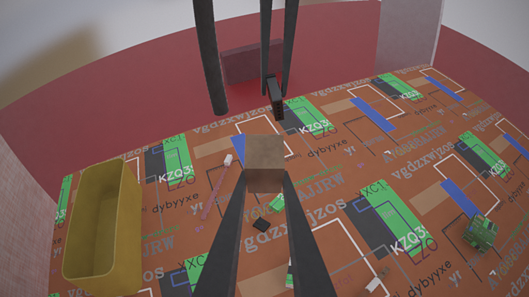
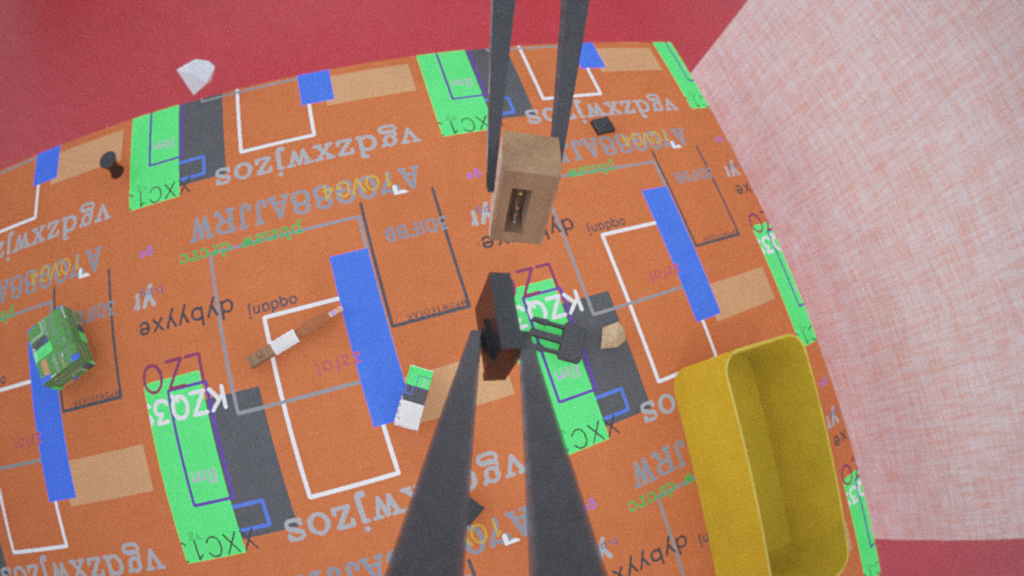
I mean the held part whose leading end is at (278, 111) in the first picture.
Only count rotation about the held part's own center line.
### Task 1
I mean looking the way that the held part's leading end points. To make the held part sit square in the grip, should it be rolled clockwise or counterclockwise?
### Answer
Counterclockwise

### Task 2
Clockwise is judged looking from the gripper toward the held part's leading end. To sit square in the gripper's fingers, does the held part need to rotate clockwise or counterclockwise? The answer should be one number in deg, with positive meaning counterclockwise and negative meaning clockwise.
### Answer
+13.7

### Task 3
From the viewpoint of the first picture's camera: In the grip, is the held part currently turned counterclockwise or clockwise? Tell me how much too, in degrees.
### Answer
Counterclockwise, 13.7°

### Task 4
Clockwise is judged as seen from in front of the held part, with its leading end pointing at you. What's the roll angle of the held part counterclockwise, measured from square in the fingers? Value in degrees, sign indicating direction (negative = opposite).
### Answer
+13.7
